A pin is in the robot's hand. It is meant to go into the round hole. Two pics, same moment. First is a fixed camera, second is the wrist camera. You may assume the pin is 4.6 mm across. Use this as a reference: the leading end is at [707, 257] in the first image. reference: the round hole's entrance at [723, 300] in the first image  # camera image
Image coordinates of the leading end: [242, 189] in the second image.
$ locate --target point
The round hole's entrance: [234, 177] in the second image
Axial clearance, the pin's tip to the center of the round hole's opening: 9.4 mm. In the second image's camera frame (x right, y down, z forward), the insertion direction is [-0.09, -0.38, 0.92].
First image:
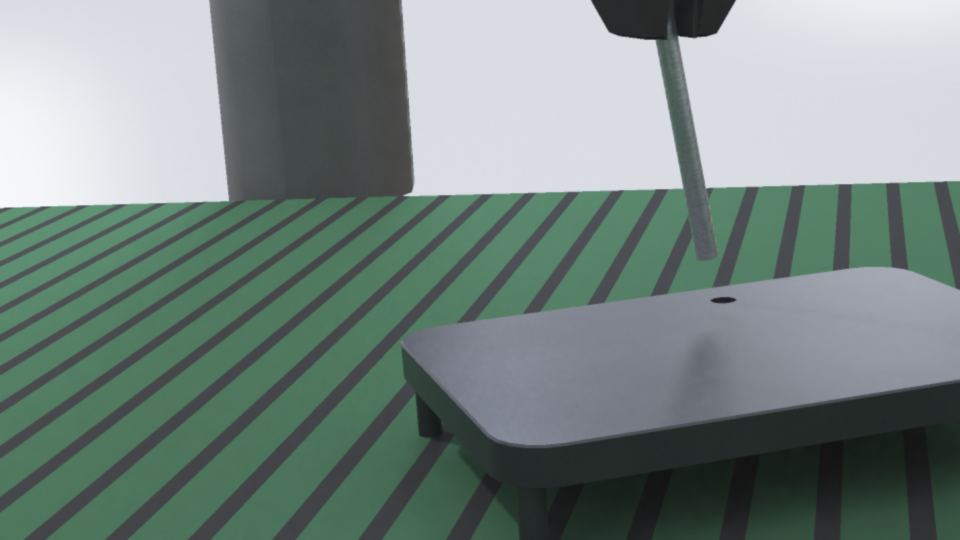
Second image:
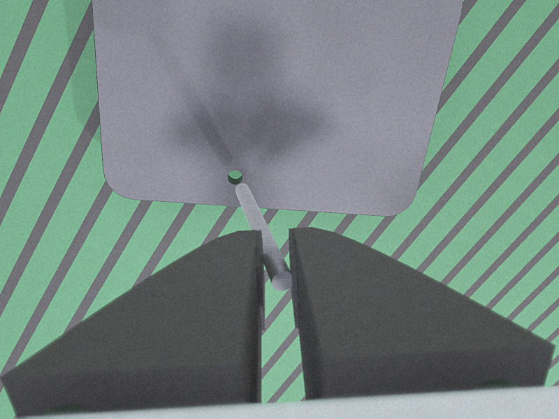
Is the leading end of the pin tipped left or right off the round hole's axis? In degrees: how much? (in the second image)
Left, 9 degrees
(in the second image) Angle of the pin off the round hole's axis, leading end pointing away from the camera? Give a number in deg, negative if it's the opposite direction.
0
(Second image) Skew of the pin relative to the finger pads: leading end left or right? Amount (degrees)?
Left, 12 degrees
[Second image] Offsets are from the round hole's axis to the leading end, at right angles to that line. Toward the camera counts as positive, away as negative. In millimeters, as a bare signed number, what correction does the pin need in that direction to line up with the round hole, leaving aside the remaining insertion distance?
1
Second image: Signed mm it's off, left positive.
-3 mm
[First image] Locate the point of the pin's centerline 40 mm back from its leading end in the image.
[672, 71]
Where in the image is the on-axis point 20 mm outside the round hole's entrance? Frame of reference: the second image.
[233, 196]
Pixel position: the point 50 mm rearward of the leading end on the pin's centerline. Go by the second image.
[275, 264]
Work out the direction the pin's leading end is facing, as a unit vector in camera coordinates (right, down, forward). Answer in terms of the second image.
[-0.24, -0.38, 0.89]
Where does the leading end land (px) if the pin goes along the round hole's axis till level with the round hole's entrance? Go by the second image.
[242, 181]
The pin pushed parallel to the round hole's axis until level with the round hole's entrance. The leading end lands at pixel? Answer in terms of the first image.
[709, 300]
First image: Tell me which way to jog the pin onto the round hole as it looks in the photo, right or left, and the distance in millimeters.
Right, 3 millimeters
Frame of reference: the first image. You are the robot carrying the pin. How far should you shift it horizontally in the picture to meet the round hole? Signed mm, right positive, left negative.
+3 mm
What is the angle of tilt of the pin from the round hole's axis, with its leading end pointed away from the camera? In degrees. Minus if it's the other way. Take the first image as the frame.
3
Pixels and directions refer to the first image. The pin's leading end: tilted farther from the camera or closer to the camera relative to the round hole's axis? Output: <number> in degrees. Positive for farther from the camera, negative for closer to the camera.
3
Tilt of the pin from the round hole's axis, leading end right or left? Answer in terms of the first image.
Right
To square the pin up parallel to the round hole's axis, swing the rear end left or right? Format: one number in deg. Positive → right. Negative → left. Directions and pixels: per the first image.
8
